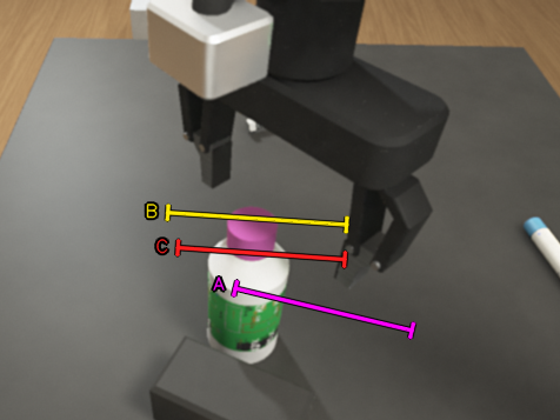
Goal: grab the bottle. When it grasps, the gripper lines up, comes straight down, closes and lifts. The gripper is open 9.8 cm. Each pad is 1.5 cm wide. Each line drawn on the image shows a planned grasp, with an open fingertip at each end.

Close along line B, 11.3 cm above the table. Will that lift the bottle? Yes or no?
No
